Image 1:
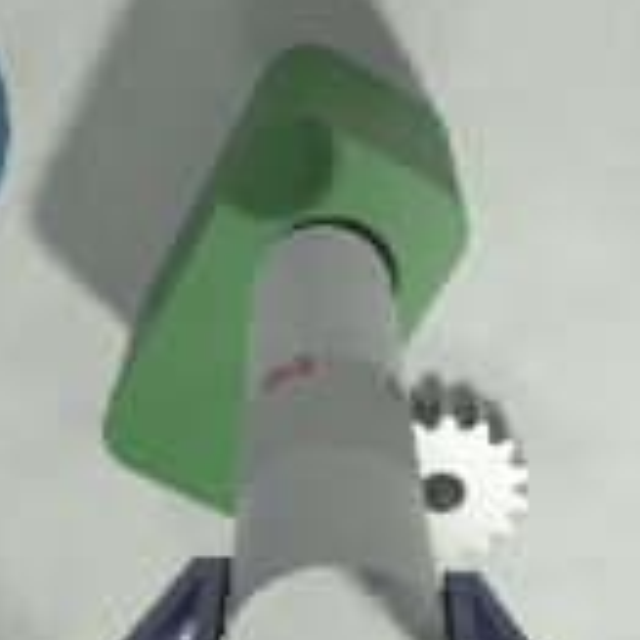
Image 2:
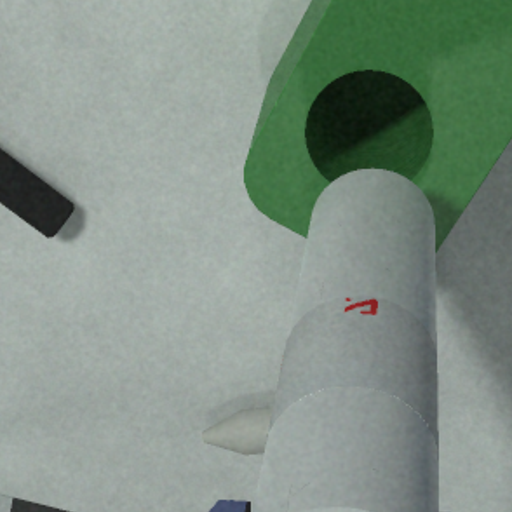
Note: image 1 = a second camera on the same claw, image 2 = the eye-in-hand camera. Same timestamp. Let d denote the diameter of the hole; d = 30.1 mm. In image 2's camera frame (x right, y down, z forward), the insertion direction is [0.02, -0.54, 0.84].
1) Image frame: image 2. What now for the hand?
Move the held tube 1 mm left and 11 mm toward the camera. Then push it straight in.
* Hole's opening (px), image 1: (330, 281)
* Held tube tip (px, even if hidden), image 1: (322, 289)
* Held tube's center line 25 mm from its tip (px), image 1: (324, 342)
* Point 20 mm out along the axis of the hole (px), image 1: (329, 319)
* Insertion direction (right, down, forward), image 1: [-0.01, -0.52, 0.86]
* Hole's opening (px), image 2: (369, 134)
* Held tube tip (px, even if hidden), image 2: (372, 225)
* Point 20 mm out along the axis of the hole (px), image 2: (368, 164)
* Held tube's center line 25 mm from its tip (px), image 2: (368, 277)
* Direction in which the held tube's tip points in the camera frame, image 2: [0.05, -0.56, 0.83]
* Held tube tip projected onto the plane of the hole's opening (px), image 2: (374, 178)
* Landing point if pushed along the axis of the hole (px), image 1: (324, 235)

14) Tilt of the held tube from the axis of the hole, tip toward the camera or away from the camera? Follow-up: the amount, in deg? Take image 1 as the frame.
1° away
